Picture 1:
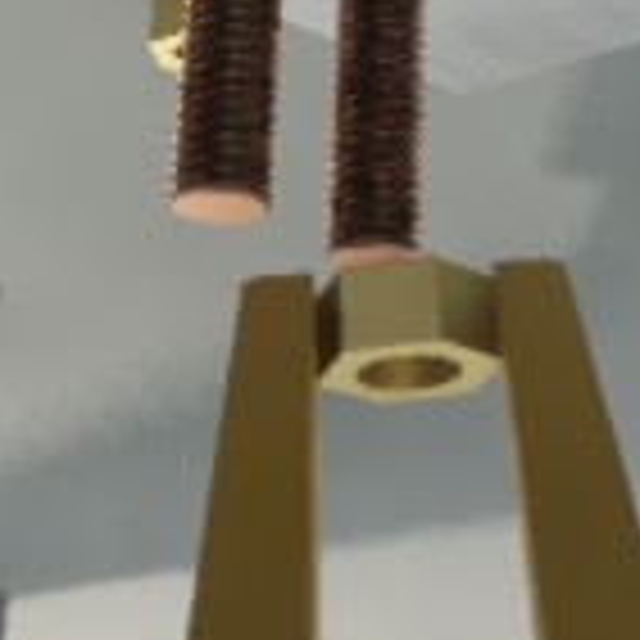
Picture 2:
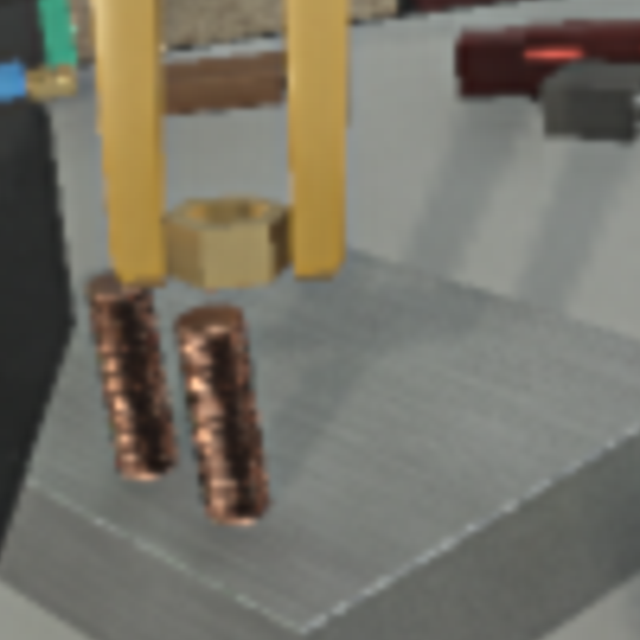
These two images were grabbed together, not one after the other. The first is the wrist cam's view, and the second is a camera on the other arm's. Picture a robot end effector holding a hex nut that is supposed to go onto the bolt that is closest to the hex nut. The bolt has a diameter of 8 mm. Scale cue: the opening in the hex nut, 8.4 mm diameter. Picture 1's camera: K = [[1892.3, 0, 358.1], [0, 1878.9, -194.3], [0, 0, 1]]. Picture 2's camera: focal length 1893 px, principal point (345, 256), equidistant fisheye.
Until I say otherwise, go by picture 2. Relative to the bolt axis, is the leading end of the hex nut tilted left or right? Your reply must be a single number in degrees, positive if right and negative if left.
-5
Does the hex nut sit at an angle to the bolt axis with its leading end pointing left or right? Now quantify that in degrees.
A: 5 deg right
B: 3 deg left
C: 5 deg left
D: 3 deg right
C
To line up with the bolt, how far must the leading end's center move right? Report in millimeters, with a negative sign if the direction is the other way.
-3.0
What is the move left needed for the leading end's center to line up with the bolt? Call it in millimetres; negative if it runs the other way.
3.0
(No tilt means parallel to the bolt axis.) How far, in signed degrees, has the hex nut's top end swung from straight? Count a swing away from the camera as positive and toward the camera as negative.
+5°
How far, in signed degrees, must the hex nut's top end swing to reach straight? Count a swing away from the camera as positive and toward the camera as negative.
-5°
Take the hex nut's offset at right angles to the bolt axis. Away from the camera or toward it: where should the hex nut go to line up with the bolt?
Toward it
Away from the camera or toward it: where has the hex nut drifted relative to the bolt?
Away from it
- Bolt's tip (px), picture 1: (373, 260)
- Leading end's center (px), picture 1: (403, 288)
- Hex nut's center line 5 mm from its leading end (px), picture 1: (408, 350)
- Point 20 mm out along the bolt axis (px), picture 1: (366, 516)
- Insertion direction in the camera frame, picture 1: [0.03, -0.87, 0.50]
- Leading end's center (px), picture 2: (229, 270)
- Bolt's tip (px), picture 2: (208, 317)
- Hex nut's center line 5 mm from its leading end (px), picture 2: (227, 227)
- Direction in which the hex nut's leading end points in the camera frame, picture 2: [0.03, 0.95, 0.30]
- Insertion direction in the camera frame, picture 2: [0.11, 0.92, 0.38]
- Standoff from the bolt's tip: 3.4 mm
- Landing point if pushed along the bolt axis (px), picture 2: (233, 298)
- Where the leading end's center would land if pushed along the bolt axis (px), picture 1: (404, 245)
